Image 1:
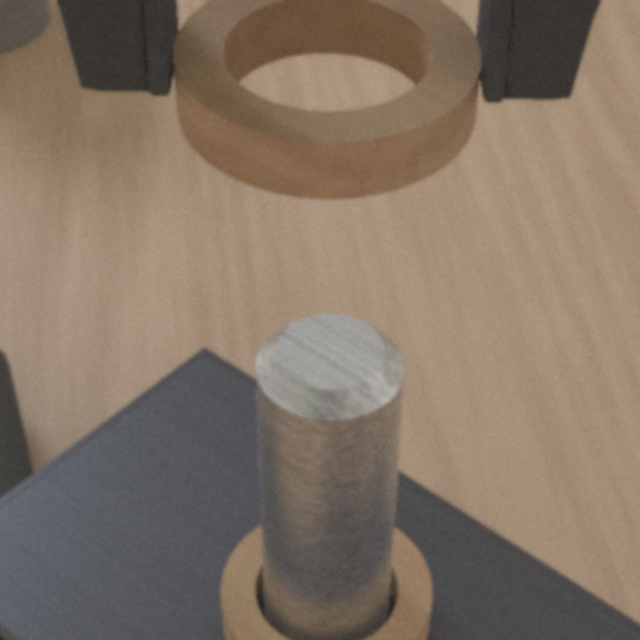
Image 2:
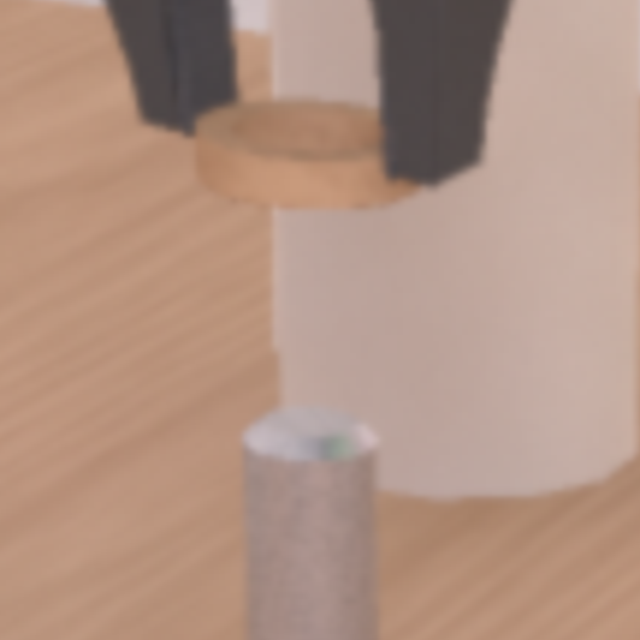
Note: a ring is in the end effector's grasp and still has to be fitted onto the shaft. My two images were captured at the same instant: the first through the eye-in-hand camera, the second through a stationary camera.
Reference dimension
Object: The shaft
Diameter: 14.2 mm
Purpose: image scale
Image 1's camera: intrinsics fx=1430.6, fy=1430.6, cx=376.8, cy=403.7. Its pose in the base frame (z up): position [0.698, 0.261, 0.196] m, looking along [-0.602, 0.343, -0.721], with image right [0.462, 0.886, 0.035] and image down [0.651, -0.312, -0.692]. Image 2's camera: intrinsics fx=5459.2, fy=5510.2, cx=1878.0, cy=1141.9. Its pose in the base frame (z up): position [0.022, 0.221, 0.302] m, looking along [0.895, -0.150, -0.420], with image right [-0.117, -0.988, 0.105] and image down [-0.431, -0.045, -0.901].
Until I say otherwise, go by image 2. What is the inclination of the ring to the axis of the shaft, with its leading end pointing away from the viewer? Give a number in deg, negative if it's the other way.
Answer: 0
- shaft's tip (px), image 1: (330, 350)
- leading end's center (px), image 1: (327, 109)
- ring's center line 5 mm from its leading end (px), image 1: (327, 55)
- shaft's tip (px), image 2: (309, 421)
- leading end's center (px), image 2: (311, 179)
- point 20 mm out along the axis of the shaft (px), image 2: (306, 243)
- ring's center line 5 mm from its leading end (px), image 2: (310, 133)
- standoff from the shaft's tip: 27.1 mm
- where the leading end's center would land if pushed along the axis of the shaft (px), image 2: (315, 422)
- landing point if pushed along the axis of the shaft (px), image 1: (324, 352)
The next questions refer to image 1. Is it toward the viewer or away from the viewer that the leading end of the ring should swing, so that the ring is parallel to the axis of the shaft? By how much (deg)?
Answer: 0°
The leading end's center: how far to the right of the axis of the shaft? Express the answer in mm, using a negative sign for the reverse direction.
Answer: -0.6
